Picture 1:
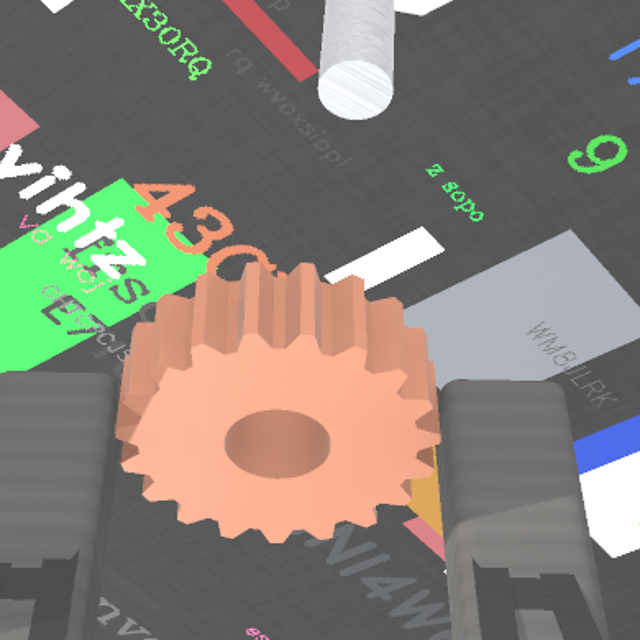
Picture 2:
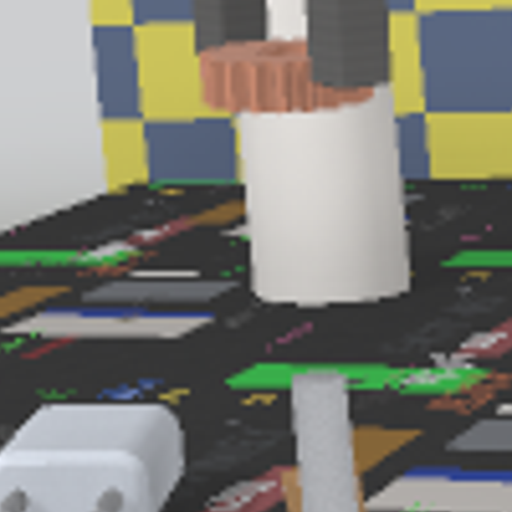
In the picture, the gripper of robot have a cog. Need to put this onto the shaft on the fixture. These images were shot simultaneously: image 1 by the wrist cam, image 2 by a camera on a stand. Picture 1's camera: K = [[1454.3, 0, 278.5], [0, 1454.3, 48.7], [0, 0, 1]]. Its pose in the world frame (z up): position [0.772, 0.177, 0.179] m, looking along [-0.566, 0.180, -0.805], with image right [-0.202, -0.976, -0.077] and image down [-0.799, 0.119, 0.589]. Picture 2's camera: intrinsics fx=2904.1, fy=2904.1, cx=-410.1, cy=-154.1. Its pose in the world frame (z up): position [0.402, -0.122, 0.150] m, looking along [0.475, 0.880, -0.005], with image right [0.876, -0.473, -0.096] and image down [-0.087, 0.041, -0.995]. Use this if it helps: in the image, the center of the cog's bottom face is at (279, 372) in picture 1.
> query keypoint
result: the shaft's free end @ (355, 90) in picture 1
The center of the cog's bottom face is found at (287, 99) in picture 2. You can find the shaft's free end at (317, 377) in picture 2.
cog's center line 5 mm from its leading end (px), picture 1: (278, 422)
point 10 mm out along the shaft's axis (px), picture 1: (351, 154)
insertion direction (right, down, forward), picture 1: [0.08, -0.59, 0.80]
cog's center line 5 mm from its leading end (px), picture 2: (285, 65)
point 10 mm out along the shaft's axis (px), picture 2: (310, 307)
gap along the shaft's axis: 39.3 mm
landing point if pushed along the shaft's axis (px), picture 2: (313, 369)
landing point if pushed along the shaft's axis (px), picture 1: (309, 71)
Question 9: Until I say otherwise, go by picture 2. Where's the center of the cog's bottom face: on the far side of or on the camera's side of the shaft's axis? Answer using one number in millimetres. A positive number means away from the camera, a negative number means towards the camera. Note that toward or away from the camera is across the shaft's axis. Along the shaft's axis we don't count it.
5.2
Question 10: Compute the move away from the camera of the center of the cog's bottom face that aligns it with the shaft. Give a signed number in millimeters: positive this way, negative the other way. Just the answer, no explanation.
-5.2
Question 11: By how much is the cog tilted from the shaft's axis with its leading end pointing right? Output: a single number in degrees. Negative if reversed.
-2
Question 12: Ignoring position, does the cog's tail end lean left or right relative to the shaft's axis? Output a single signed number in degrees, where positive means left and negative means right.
-2
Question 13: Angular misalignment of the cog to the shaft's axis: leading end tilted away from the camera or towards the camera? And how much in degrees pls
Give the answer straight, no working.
away, 3°
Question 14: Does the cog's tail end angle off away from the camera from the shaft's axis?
no
